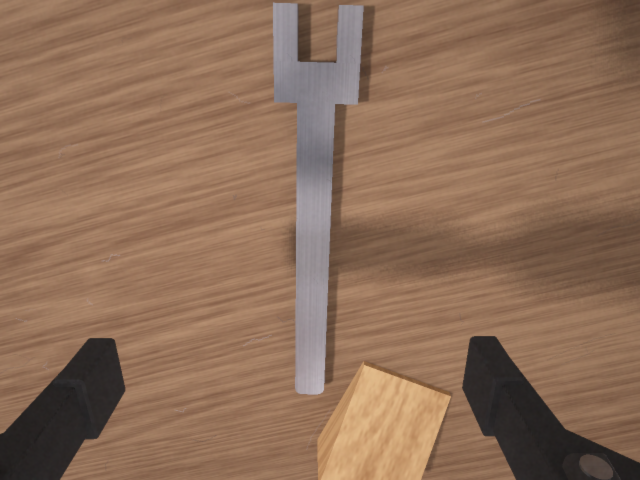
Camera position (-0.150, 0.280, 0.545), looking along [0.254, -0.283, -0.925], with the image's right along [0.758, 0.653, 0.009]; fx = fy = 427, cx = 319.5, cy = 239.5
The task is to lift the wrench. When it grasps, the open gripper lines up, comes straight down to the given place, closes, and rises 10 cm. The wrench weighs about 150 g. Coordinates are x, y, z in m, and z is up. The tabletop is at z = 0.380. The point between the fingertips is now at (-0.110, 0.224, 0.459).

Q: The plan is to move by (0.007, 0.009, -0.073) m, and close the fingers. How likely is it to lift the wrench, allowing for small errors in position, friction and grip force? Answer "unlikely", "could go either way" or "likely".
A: could go either way
